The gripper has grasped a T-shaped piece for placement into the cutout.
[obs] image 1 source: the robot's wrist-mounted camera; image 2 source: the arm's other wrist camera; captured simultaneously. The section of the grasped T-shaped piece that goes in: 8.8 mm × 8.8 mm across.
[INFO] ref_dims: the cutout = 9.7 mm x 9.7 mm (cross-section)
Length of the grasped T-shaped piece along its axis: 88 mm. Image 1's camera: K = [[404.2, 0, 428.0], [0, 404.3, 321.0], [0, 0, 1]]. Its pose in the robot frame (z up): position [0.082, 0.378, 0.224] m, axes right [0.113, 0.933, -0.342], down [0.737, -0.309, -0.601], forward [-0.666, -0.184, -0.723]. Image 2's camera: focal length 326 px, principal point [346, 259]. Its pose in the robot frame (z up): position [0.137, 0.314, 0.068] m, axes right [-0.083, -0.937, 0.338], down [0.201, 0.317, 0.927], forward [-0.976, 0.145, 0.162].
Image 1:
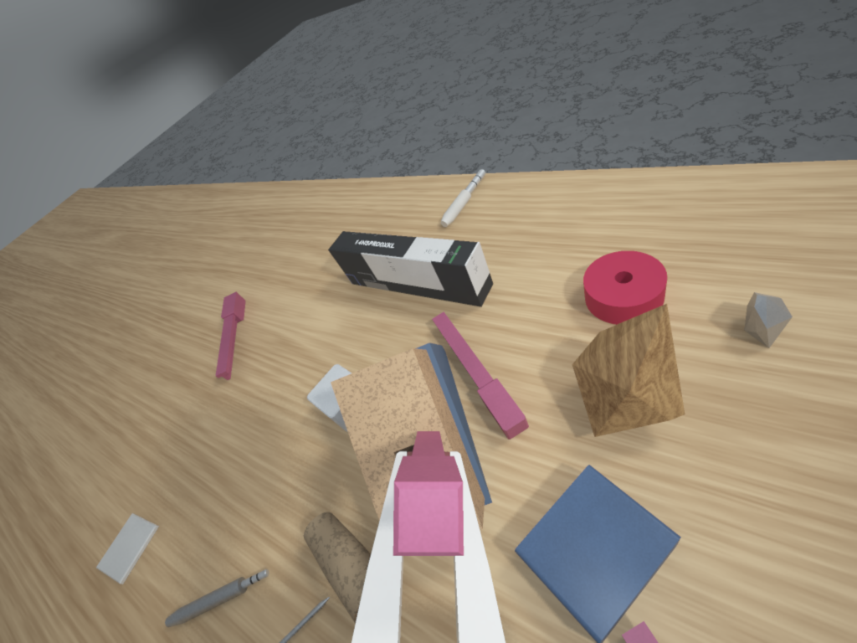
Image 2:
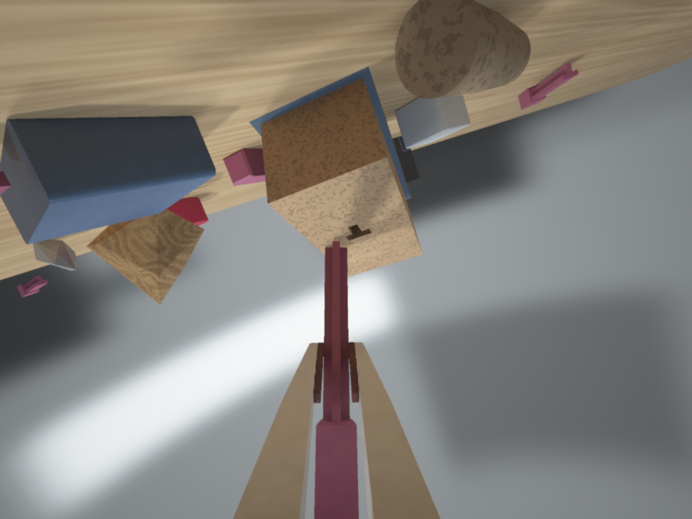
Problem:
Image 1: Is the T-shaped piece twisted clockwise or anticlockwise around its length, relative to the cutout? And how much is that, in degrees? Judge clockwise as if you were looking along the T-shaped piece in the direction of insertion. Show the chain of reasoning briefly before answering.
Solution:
Across its tip, its midline runs from [417, 442] to [439, 442]
Matched to the cutout, that would run from [417, 447] to [438, 438]
So it's rolled about 21° clockwise
So: clockwise, 21°
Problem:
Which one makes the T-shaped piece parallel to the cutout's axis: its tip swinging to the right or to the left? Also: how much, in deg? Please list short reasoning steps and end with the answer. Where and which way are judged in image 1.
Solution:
Tip at [428, 442]
50 mm back along its center line: [428, 471]
If it were straight, that would be at [398, 481]
The difference has a component of 29.6 px to the right
At about 3.69 px/mm, that's 29.6 / 3.69 = 8.0 mm
Its tail end leans asin(8.0 / 50) = 9° that way, so its tip points to the left
So: right, 9°
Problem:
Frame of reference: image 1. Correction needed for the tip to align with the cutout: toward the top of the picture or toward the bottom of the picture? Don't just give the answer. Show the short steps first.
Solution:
Tip at [428, 442], cutout at [409, 459]
Gap along the axis ≈ 1.1 mm
Pushed straight in, it lands at [428, 442]
Its miss has a component of 18.4 px toward the top of the picture
Scale that way ≈ 2.62 px/mm
Offset = 18.4 / 2.62 = 7.0 mm
So: down
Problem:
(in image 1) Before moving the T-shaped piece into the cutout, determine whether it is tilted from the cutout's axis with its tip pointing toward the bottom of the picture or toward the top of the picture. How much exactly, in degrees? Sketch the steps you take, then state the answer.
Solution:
Tip at [428, 442]
50 mm back along its center line: [428, 471]
If it were straight, that would be at [398, 481]
The difference has a component of 11.2 px toward the top of the picture
At about 3.87 px/mm, that's 11.2 / 3.87 = 2.9 mm
Its tail end leans asin(2.9 / 50) = 3° that way, so its tip points toward the bottom of the picture
So: down, 3°
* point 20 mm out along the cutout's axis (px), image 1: [397, 474]
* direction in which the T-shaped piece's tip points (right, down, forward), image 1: [0.00, 0.15, 0.99]
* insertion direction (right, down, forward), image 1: [0.16, 0.09, 0.98]
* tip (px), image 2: [336, 245]
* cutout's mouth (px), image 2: [356, 231]
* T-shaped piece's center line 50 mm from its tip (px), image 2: [336, 383]
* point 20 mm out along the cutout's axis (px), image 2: [367, 280]
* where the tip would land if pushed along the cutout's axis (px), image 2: [335, 243]
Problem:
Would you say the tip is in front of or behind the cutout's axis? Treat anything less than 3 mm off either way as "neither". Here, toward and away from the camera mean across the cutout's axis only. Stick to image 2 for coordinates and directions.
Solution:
behind
